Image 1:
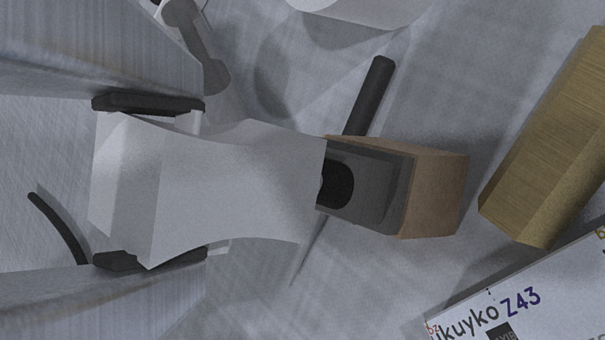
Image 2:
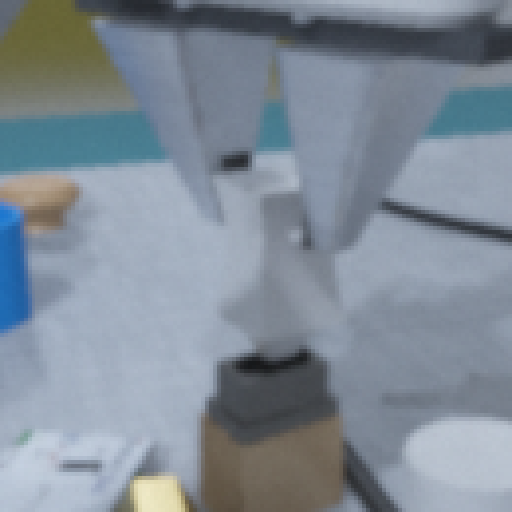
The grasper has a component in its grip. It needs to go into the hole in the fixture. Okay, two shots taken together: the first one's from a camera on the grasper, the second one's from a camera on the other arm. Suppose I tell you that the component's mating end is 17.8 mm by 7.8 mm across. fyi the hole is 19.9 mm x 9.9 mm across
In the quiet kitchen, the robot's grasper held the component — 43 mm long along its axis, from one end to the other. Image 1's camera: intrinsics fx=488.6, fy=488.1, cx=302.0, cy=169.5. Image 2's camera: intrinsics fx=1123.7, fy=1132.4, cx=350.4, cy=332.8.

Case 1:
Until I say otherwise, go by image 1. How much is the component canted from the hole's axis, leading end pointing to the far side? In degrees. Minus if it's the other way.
-1

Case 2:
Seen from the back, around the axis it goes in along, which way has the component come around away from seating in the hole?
Clockwise

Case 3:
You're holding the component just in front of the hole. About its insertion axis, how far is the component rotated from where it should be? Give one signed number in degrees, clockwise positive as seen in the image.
+2°

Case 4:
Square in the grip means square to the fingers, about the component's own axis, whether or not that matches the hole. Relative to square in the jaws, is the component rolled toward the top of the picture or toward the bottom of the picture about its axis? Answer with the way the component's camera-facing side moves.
down

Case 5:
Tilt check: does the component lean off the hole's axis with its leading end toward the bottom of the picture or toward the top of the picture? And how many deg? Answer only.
up, 4°

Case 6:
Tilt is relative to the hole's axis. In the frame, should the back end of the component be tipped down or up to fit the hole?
up
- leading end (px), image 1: (308, 177)
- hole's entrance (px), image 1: (318, 179)
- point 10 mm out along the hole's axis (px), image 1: (286, 177)
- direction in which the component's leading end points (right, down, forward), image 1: [0.71, 0.00, 0.70]
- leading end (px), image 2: (280, 354)
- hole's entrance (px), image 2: (273, 360)
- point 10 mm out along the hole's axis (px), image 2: (274, 322)
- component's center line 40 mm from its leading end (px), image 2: (280, 191)
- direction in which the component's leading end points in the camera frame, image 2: [-0.02, 0.93, 0.37]
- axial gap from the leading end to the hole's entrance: 0.11 cm
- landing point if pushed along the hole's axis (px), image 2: (280, 358)
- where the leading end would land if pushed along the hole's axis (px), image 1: (311, 177)
